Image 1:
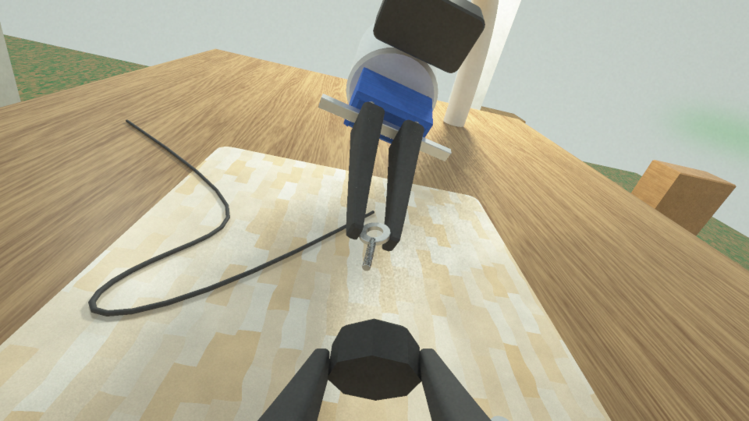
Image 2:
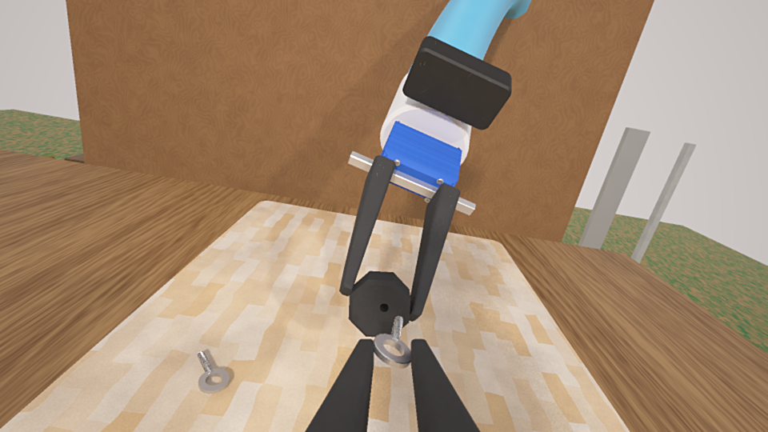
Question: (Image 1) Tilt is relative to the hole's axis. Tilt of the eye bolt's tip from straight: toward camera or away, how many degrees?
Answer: Toward, 2.7°
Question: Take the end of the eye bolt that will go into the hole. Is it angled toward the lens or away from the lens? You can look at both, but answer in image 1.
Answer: Toward the lens
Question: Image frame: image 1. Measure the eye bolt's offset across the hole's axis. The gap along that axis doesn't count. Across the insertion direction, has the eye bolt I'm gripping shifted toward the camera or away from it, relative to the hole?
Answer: It has shifted toward the camera.
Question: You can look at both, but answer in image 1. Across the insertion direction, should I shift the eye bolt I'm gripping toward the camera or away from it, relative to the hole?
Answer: I should shift it away from the camera.
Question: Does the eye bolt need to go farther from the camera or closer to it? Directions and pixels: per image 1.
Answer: Farther from the camera, by 9.1 mm.
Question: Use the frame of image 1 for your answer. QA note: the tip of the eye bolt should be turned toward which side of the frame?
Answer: Right
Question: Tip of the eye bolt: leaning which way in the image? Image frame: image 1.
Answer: Left
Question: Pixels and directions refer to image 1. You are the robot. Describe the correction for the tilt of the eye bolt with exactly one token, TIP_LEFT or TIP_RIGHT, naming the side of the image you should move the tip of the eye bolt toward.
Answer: TIP_RIGHT
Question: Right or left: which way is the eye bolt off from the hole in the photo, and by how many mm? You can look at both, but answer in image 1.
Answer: Left, 4.3 mm
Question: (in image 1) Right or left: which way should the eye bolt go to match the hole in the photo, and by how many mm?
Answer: Right, 4.3 mm
